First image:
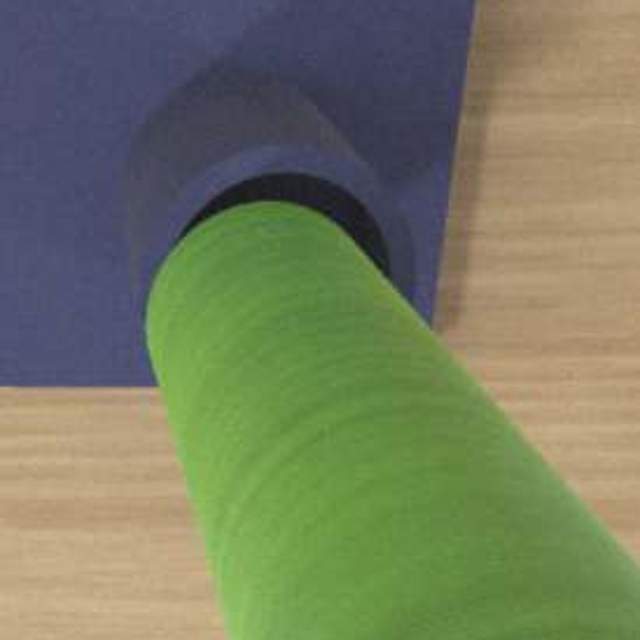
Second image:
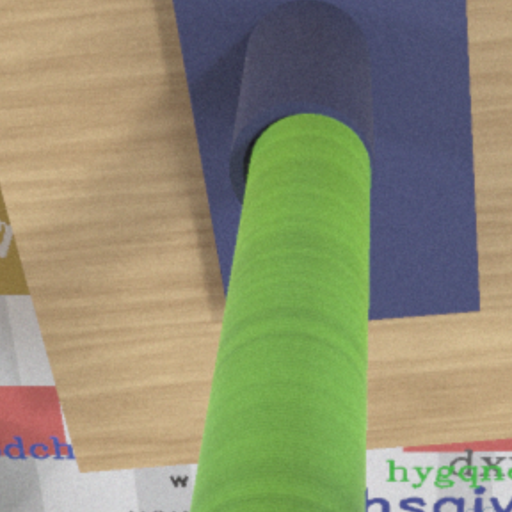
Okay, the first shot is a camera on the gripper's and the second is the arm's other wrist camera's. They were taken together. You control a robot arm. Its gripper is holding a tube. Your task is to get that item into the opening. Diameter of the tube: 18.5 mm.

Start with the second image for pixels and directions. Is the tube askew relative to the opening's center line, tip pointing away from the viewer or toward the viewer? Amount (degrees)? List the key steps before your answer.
If it were straight, the tube would be seen about 26° from end-on
It's seen about 27° from end-on
Its rear end leans 27 - 26 = 1° away from the viewer, so its tip points toward the viewer
Final answer: Toward, 1 degree
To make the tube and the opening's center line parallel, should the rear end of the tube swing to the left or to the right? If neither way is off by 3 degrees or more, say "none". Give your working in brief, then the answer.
Tip at x=310, y=169
50 mm back along its center line: x=293, y=352
If it were straight, that would be at x=302, y=346
The difference has a component of 9.1 px to the left
At about 8.09 px/mm, that's 9.1 / 8.09 = 1.1 mm
Its rear end leans asin(1.1 / 50) = 1° that way, so its tip points to the right
Final answer: none
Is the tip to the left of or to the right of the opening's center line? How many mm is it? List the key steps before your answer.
Tip at x=310, y=169, opening at x=302, y=171
Gap along the axis ≈ 3.2 mm
Pushed straight in, it lands at x=310, y=161
Its miss has a component of 8.0 px to the right
Scale that way ≈ 6.41 px/mm
Offset = 8.0 / 6.41 = 1.2 mm
Final answer: Right, 1.2 mm
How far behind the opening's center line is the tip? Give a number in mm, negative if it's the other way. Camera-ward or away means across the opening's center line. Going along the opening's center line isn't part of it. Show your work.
The second image: tip at x=310, y=169, opening at x=302, y=171
The first image: tip at x=259, y=318, opening at x=275, y=290
Let g be the gap along the axis, d the offset away from the second image's camera, and s the offset to the right in the second image
s ≈ 1.3 mm
In the second image it looks -0.3 mm out along the axis: 0.43 g + 0.9 d - 0.01 s = -0.3
In the first image it looks 1.5 mm out along the axis: 0.25 g - 0.77 d - 0.59 s = 1.5
Solving: g = 3.3 mm, d = -1.9 mm
Final answer: -1.9
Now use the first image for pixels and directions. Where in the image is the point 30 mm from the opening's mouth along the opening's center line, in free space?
x=321, y=392
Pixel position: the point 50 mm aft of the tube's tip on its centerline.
x=366, y=520
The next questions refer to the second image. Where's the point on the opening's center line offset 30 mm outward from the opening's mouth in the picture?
x=297, y=266
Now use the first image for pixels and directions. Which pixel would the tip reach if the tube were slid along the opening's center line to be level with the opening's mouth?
x=255, y=309
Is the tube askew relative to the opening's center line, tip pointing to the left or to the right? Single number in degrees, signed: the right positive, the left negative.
-1
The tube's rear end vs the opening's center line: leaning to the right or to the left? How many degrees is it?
Right, 1 degree
